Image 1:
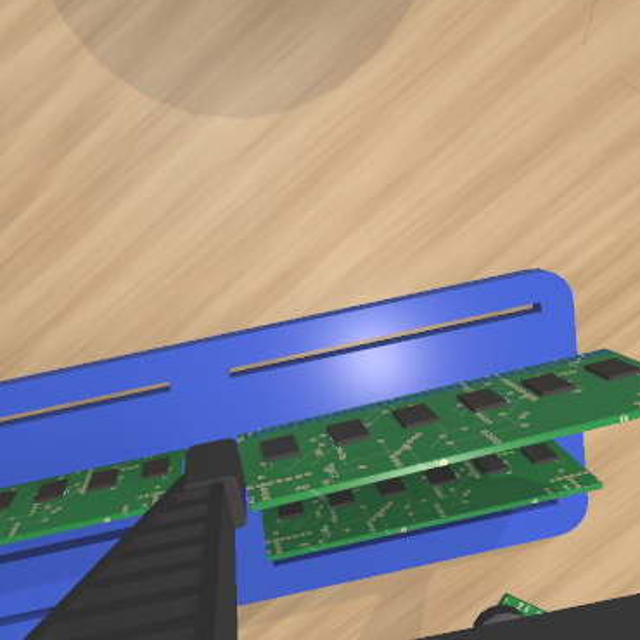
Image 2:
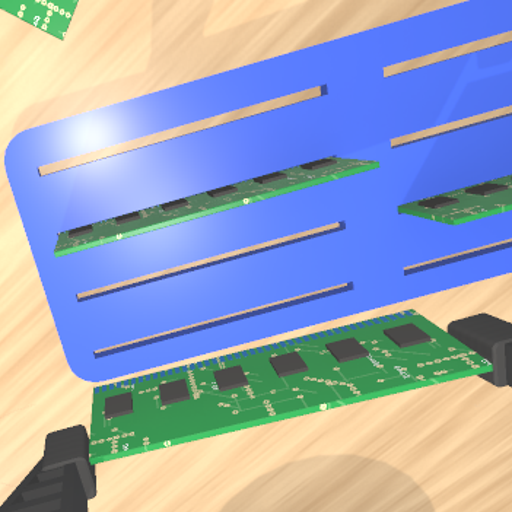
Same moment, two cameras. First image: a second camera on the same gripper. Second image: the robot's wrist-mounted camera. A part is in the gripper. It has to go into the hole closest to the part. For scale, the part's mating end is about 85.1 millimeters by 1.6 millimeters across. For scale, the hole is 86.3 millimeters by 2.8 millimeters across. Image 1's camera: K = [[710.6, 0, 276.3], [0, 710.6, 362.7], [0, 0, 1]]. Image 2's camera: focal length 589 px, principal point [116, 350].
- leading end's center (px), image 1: [424, 394]
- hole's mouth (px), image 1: [385, 340]
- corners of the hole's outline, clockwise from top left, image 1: [231, 368], [537, 302], [538, 312], [233, 378]
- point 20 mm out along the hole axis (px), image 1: [404, 361]
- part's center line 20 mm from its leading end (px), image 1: [456, 423]
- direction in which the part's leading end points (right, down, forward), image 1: [-0.12, -0.24, 0.96]
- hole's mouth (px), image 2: [222, 320]
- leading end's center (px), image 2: [248, 351]
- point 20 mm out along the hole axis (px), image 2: [236, 340]
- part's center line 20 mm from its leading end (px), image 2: [267, 385]
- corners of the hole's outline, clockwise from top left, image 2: [95, 350], [350, 281], [351, 290], [97, 358]
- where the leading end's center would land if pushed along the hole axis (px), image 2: [220, 313]
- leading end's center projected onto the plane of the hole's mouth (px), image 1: [386, 349]

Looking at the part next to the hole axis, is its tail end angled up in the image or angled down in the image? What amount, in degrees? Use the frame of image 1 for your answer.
3 degrees up

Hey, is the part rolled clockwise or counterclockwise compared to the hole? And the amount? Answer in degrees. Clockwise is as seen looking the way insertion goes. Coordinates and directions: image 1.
0 degrees

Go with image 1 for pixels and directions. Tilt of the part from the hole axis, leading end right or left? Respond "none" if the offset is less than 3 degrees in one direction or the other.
none

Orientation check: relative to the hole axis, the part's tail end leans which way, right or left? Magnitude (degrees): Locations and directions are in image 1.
2 degrees right

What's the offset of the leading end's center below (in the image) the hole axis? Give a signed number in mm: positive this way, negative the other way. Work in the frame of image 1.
+2.6

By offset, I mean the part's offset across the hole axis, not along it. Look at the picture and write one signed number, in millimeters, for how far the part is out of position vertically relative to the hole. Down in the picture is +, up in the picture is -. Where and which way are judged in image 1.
+2.6 mm

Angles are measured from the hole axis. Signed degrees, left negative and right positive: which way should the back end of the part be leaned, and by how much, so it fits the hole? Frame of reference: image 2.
+2°

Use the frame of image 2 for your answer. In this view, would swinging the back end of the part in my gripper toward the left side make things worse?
Yes
